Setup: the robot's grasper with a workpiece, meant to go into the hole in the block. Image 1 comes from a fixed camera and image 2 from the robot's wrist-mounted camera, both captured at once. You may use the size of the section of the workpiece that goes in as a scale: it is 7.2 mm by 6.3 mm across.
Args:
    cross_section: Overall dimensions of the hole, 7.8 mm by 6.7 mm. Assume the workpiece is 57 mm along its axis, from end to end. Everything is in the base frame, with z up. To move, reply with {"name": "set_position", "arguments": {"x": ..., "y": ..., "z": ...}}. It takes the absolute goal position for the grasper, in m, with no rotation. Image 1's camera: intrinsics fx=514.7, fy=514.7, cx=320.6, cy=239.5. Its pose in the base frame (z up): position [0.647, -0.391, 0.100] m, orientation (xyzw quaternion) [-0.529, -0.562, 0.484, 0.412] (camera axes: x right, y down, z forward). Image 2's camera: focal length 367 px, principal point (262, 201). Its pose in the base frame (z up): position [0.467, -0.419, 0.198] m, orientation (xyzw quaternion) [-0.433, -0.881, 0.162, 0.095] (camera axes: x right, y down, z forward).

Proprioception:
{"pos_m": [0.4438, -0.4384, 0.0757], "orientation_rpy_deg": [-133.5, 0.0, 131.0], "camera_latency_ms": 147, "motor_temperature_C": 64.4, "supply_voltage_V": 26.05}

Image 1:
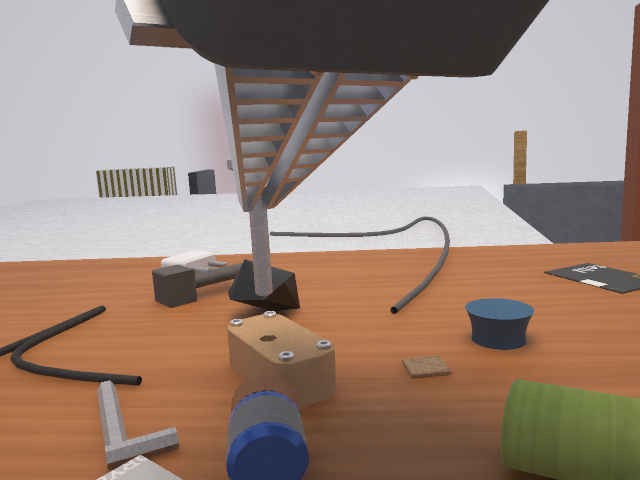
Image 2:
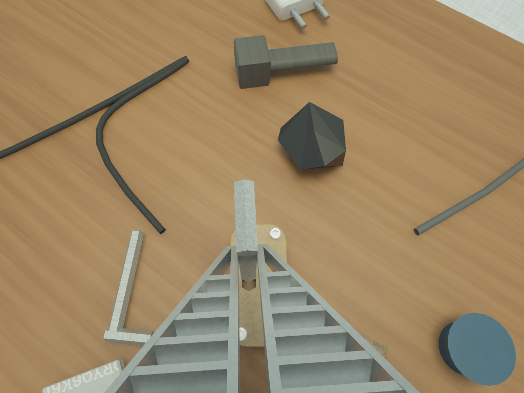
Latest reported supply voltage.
26.05 V

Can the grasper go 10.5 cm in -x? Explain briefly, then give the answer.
Now at [0.4438, -0.4384, 0.0757]
Move by [-0.1050, 0.0000, 0.0000]
x: 0.4438 - 0.1050 = 0.3388
y: -0.4384 + 0.0000 = -0.4384
z: 0.0757 + 0.0000 = 0.0757
Answer: {"name": "set_position", "arguments": {"x": 0.3388, "y": -0.4384, "z": 0.0757}}

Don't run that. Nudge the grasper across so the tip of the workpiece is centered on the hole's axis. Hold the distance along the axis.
{"name": "set_position", "arguments": {"x": 0.4443, "y": -0.4380, "z": 0.0757}}
